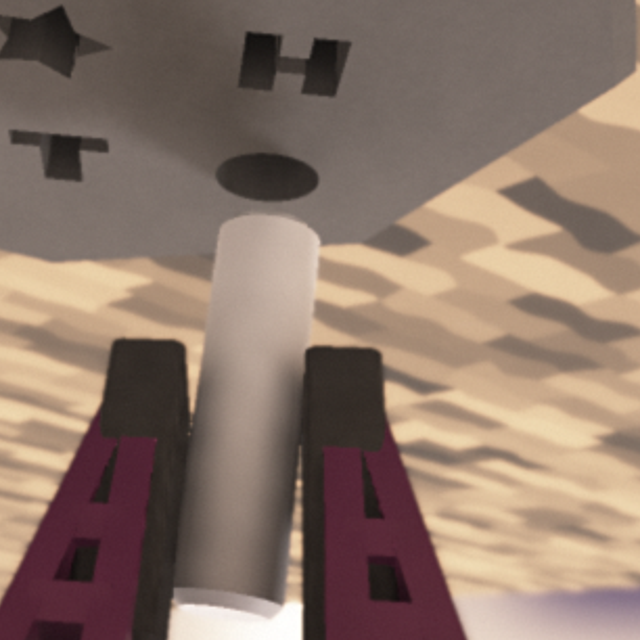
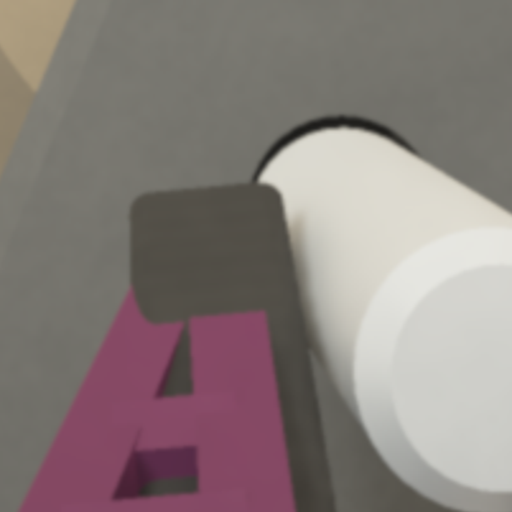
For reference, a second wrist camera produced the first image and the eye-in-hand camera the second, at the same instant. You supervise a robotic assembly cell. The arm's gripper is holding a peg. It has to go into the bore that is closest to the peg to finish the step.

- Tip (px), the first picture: (270, 228)
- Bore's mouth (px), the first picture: (266, 178)
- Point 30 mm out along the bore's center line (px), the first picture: (247, 502)
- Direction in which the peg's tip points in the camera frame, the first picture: [0.15, -0.86, 0.49]
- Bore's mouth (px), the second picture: (342, 212)
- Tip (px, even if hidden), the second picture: (340, 222)
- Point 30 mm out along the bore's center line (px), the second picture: (425, 318)
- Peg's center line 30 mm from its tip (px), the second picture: (477, 353)
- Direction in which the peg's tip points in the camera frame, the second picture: [-0.03, 0.07, 1.00]
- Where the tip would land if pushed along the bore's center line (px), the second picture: (330, 209)
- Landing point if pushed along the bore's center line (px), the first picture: (273, 179)

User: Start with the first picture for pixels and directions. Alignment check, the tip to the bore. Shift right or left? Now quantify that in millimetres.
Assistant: Left, 0.6 mm

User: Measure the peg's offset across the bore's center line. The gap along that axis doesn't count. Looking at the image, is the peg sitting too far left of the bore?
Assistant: No

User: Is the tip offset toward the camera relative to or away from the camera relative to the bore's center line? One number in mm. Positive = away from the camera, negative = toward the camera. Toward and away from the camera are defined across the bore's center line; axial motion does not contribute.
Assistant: 0.2

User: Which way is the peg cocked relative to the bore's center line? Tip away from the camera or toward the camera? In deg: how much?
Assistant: Away, 1°

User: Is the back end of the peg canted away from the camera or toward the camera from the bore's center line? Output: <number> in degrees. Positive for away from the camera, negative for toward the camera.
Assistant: -1

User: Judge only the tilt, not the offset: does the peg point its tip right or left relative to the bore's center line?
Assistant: Right

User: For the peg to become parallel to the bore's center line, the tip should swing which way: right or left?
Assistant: Left
